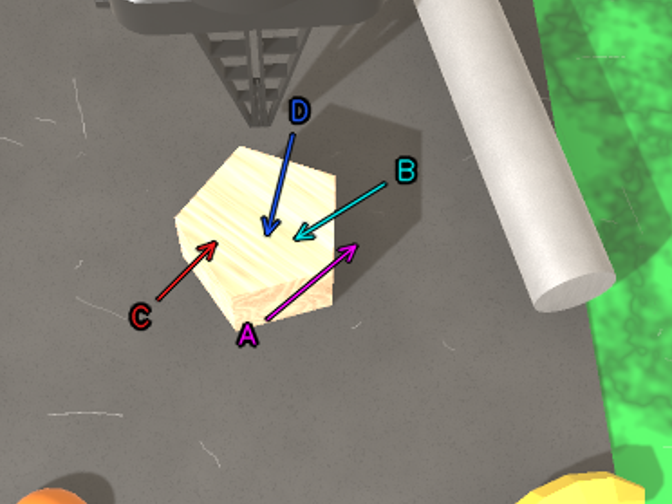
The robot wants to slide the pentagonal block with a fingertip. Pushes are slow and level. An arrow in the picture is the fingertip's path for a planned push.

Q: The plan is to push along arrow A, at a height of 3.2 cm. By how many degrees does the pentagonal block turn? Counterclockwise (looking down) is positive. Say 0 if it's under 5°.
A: 20
